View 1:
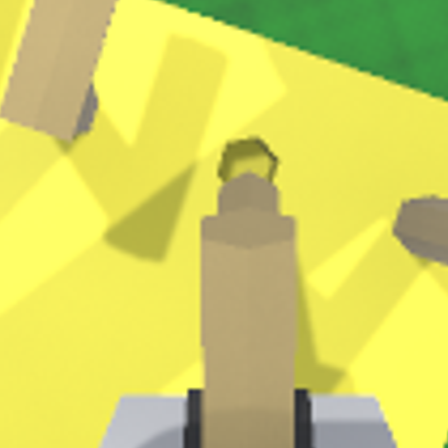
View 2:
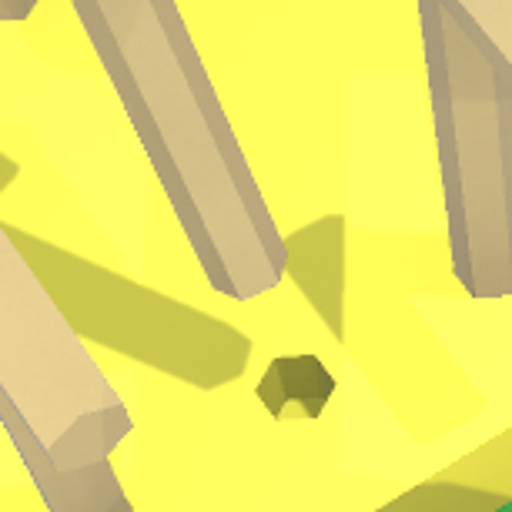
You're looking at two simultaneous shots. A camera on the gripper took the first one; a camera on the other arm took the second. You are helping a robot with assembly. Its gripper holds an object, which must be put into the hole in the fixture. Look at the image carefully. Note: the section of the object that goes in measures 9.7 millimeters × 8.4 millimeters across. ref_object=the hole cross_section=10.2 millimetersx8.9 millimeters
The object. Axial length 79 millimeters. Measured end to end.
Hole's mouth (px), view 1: (248, 167)
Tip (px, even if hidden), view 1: (248, 200)
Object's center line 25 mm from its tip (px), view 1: (248, 271)
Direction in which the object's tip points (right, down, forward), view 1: [0.00, -0.45, 0.89]
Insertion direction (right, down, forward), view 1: [-0.09, -0.13, 0.99]
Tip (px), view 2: (252, 274)
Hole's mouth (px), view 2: (295, 387)
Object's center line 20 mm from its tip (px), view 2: (191, 145)
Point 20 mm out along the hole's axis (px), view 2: (273, 306)
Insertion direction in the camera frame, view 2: [0.03, 0.36, 0.93]
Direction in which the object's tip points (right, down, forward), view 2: [0.24, 0.59, 0.77]
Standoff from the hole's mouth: 20 mm
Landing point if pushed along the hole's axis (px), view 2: (276, 357)
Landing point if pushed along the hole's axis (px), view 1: (236, 196)
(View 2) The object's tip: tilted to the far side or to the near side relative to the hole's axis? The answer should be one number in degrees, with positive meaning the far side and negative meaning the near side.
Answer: -19
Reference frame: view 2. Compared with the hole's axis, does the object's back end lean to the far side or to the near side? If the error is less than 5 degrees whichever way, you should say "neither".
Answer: Far side
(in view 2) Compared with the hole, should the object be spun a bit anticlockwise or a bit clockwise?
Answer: clockwise
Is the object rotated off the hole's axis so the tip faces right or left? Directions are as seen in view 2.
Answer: Right
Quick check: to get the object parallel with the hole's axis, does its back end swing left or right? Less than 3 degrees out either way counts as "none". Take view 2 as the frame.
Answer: Right
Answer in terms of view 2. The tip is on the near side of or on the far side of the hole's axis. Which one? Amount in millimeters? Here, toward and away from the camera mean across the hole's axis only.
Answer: Far side, 5 mm
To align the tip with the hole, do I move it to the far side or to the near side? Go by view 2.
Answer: Near side
